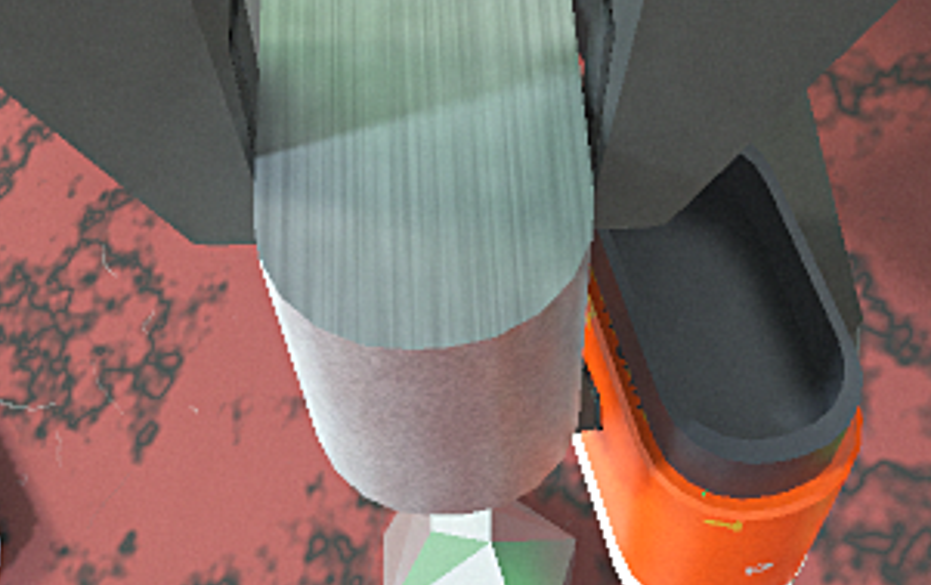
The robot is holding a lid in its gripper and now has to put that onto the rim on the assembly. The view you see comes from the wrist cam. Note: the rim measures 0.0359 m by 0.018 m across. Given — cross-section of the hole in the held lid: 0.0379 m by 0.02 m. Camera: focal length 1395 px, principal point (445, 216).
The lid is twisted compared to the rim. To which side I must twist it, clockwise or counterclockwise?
Counterclockwise
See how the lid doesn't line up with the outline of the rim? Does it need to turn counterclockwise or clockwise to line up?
counterclockwise
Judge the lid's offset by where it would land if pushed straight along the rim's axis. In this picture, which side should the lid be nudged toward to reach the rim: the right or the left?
It should be nudged toward the right.
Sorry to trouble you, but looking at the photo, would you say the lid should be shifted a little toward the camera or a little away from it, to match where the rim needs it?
away
